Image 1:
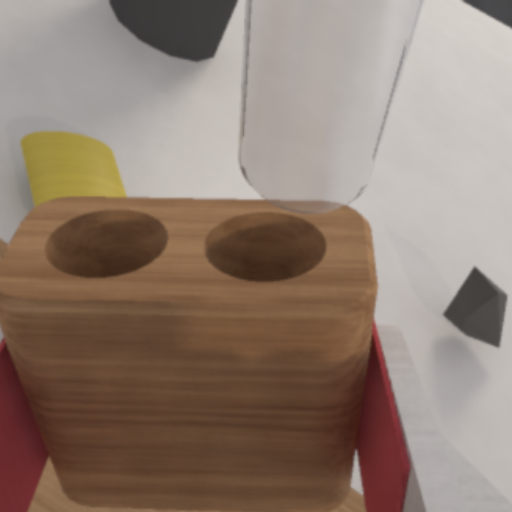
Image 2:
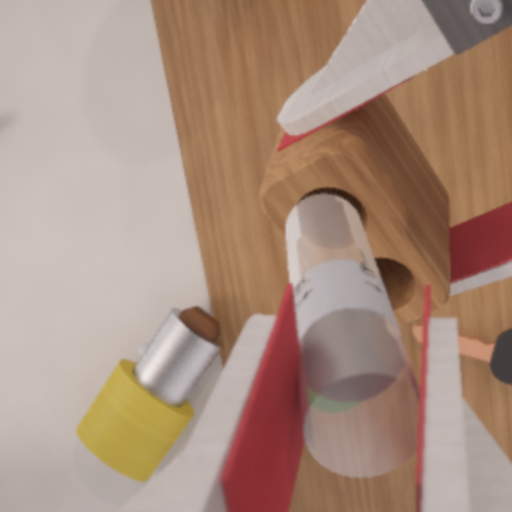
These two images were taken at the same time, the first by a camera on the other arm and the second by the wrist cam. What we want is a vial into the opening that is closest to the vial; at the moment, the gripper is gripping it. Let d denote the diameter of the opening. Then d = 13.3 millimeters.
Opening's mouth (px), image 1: x=265, y=244
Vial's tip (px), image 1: x=304, y=166
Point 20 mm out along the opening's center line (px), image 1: x=262, y=49
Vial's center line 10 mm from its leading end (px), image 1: x=320, y=75
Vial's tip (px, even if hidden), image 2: x=323, y=229
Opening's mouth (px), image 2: x=331, y=219
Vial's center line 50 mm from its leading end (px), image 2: x=356, y=379
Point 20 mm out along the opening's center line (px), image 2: x=317, y=286
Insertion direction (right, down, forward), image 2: [0.02, -0.68, 0.73]
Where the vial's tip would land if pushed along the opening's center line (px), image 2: x=330, y=196
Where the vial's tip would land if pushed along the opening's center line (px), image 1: x=301, y=260
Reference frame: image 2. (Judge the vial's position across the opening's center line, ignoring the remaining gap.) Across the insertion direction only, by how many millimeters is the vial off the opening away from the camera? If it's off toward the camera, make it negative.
-5 mm
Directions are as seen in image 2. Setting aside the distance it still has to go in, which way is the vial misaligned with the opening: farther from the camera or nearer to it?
Nearer
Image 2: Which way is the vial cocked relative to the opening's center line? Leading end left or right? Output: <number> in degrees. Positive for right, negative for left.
-8
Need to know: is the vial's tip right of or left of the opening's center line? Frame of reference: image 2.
Left
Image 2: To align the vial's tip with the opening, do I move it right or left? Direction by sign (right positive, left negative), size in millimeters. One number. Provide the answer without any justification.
+1
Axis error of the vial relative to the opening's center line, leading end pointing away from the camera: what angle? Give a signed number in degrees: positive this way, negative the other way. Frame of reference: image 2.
+16
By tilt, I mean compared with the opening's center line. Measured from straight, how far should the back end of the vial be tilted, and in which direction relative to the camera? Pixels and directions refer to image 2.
16°, away from the camera
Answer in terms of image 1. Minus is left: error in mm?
4 mm
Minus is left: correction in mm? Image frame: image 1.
-4 mm
